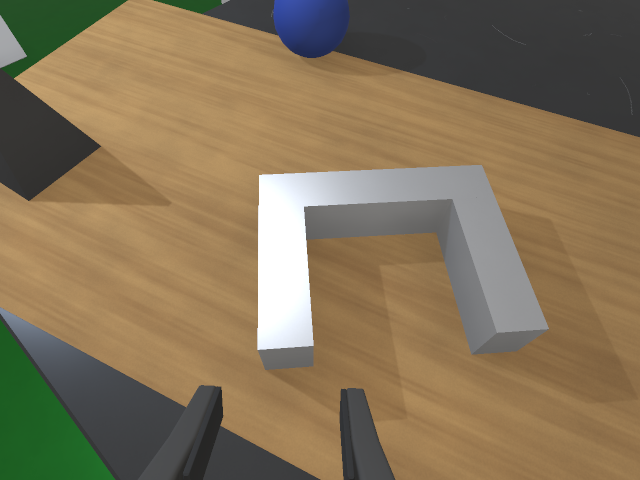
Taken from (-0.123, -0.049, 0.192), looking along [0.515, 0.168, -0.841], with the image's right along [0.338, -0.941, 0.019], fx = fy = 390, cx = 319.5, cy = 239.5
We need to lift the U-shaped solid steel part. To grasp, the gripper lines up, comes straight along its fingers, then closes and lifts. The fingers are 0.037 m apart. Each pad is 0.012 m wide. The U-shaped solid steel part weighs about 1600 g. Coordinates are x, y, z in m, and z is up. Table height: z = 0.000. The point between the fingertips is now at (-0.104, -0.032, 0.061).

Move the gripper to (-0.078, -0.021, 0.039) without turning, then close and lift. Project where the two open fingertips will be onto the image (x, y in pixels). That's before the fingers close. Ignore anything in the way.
(238, 336) and (330, 338)

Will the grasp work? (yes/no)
no

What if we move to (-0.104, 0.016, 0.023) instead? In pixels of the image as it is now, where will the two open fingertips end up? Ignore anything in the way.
(135, 376) and (224, 377)

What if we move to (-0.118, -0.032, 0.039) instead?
(216, 453) and (323, 455)

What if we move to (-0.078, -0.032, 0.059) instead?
(258, 327) and (362, 329)
